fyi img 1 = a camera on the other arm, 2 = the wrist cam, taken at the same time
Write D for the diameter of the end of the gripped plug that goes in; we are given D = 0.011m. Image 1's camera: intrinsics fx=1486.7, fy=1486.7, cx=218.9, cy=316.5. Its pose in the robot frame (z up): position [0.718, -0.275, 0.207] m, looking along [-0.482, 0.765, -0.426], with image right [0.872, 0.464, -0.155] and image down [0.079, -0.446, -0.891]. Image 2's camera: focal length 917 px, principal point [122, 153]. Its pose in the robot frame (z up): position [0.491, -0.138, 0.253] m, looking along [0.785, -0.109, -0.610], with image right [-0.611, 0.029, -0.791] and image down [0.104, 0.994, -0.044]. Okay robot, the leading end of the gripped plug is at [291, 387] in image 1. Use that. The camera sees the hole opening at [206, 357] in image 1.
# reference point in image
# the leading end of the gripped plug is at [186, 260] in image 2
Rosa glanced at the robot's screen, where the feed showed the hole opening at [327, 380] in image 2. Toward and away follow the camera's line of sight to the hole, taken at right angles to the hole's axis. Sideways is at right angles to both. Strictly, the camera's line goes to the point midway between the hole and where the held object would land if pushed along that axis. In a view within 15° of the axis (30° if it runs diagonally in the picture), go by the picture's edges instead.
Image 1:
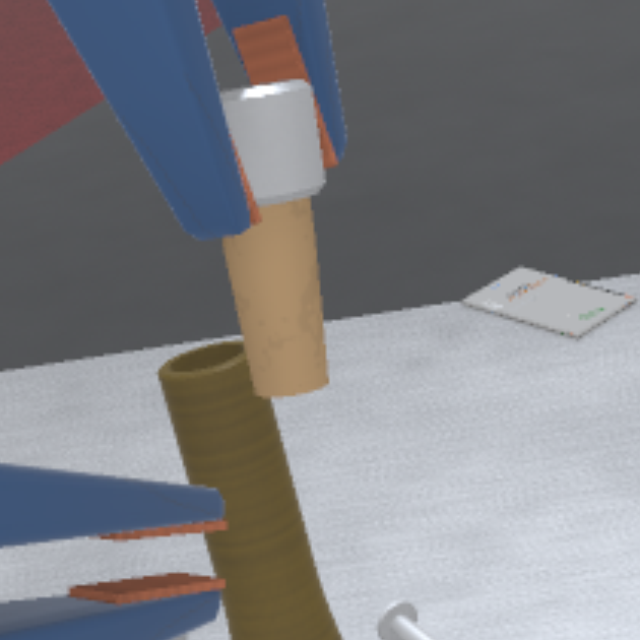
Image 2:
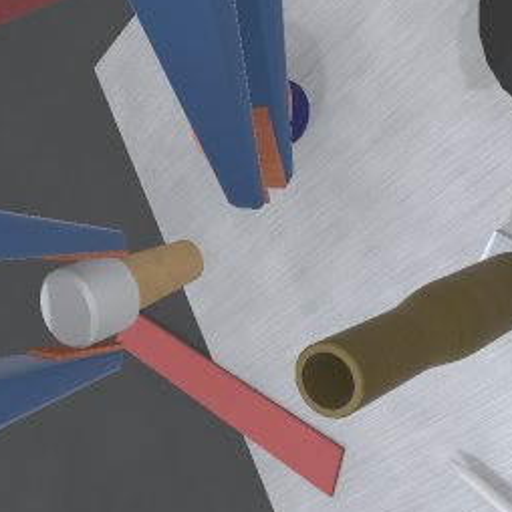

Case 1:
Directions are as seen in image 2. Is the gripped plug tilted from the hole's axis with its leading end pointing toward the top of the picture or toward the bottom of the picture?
Up

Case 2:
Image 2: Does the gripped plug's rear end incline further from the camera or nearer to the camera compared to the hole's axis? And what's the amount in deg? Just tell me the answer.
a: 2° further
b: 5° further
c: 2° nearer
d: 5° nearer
b

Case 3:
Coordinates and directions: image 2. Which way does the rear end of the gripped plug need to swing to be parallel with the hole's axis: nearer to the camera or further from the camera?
Nearer

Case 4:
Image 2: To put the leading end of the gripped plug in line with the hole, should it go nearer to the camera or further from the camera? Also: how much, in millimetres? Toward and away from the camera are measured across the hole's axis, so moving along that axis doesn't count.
Nearer, 20 mm
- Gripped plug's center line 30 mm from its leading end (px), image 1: [253, 142]
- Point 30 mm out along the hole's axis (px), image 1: [151, 159]
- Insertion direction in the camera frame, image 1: [0.26, 0.94, 0.23]
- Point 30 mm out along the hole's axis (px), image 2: [242, 424]
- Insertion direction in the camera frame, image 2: [0.65, -0.06, 0.75]
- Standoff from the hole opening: 3 mm
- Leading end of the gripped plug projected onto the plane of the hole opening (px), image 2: [195, 257]
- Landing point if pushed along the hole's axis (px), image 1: [298, 412]

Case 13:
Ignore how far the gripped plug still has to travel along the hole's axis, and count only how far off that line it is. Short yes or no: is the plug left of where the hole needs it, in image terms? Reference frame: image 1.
No

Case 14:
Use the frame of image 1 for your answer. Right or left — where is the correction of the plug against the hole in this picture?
Left

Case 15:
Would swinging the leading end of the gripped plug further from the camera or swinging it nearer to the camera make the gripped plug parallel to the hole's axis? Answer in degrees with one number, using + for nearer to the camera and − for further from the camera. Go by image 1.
-4
